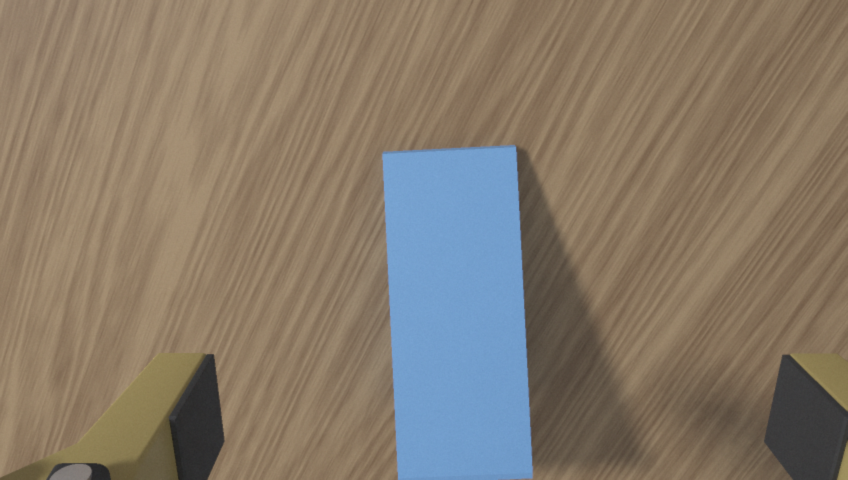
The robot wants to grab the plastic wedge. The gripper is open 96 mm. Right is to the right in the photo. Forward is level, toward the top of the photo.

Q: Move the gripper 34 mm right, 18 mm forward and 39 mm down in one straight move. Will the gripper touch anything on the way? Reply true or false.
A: false

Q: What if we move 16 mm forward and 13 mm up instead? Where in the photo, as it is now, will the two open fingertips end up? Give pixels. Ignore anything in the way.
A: [183, 357] and [834, 357]

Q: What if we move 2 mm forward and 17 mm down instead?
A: [244, 337] and [731, 338]
